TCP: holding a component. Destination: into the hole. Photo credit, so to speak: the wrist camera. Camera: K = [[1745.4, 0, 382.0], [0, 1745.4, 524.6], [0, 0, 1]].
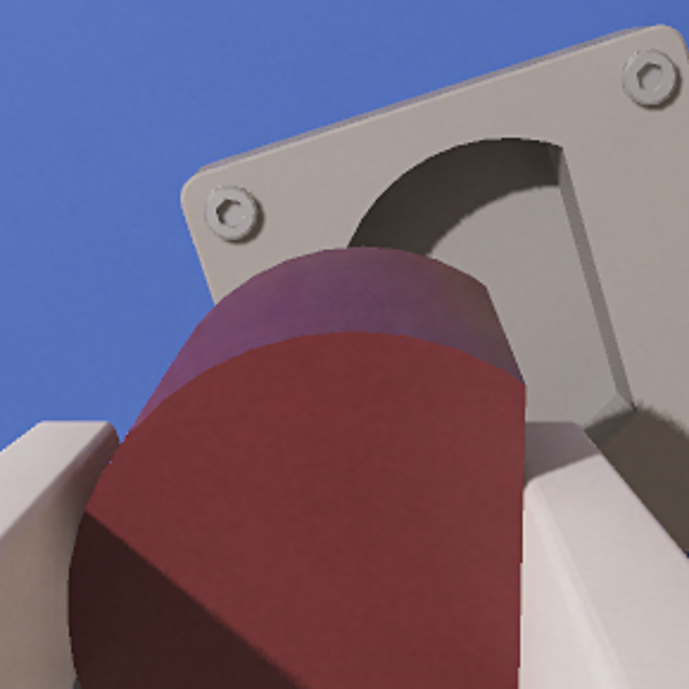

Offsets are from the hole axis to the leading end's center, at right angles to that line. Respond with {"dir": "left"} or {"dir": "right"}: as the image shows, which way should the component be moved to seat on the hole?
{"dir": "right"}
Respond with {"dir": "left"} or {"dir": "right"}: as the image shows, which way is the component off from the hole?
{"dir": "left"}
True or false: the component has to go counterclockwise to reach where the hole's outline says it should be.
True.
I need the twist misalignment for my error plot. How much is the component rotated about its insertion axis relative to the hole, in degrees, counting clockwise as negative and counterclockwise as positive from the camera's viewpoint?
-17°
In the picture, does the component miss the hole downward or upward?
It misses downward in the picture.
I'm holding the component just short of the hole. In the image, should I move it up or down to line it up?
up
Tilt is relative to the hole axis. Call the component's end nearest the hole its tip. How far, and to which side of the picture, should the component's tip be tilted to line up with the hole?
2° to the left
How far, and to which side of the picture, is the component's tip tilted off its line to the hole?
2° to the right
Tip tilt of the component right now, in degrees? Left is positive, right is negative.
-2°
